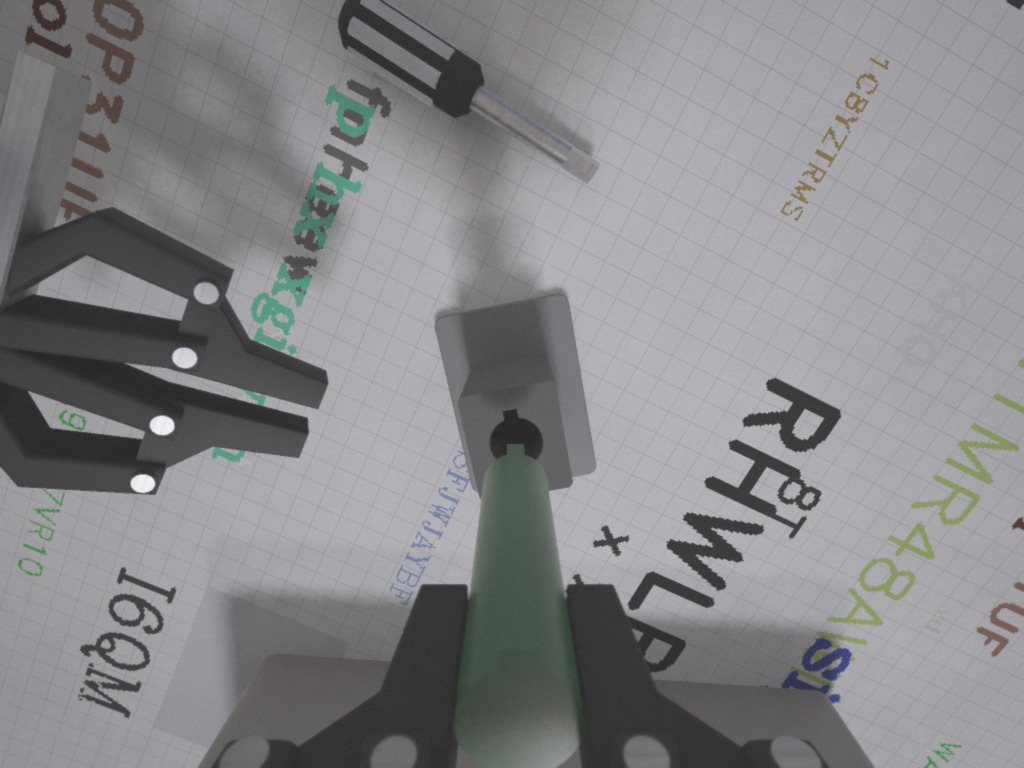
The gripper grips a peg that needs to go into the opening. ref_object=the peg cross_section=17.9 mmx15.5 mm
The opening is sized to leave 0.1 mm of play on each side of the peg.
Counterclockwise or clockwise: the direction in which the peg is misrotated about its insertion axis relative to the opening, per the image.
clockwise
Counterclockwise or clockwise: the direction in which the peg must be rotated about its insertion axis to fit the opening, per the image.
counterclockwise
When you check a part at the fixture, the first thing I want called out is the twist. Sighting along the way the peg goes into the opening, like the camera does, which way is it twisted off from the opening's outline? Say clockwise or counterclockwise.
clockwise
